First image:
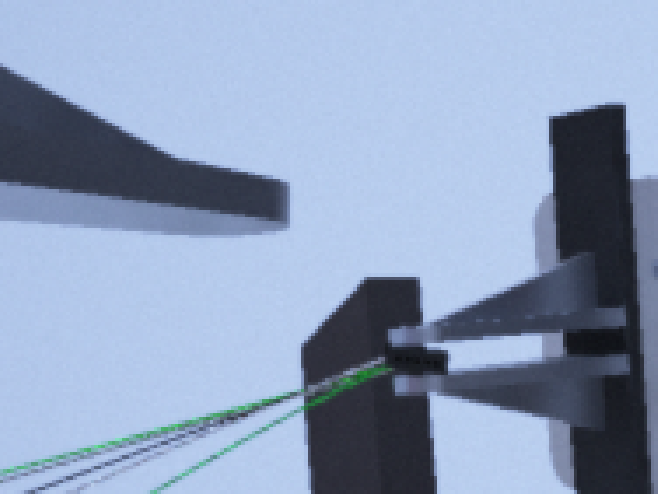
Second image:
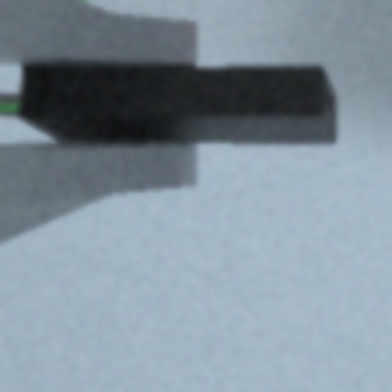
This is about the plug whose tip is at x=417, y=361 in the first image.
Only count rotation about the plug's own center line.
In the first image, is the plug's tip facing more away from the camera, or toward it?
toward
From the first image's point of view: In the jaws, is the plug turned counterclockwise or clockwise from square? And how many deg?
12 degrees clockwise
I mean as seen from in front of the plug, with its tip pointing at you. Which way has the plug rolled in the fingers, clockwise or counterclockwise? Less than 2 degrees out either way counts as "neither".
clockwise
